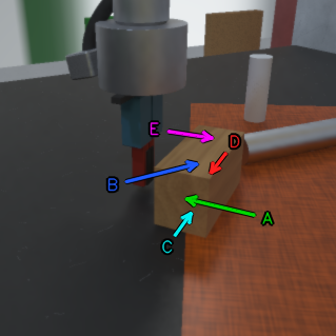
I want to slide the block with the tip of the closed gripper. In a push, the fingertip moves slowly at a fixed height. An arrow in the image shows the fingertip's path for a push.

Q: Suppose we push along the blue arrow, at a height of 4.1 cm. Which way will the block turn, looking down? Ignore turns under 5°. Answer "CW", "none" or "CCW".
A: CCW
